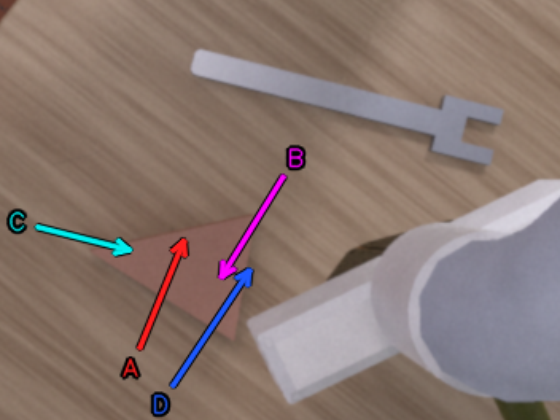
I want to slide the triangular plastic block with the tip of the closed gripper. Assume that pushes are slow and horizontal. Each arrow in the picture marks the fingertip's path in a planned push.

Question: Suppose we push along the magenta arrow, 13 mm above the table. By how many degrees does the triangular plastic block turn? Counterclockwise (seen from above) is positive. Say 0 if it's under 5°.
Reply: -23

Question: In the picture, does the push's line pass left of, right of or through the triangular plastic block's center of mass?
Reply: Right of it

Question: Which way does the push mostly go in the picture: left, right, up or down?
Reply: down

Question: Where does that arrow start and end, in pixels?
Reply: From (283, 176) to (221, 276)
